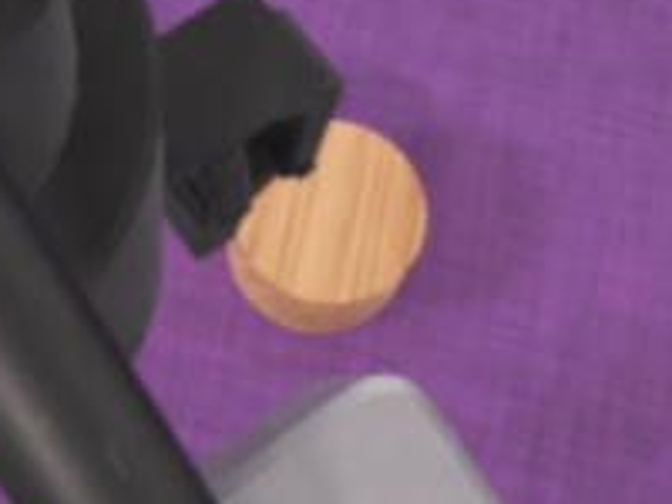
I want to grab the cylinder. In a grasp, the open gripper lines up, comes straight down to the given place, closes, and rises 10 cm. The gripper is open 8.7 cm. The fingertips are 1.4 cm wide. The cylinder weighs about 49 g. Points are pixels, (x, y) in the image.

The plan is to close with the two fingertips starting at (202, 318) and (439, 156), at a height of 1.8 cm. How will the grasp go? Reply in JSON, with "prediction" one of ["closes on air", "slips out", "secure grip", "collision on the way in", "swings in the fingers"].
{"prediction": "secure grip"}
